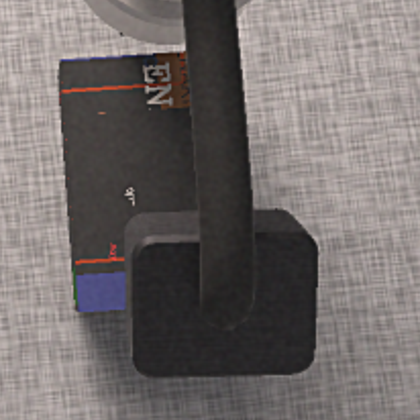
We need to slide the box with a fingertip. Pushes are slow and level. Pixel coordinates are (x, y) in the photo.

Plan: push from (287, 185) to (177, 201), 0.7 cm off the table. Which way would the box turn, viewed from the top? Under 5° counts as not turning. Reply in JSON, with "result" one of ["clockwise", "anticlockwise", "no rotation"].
{"result": "clockwise"}
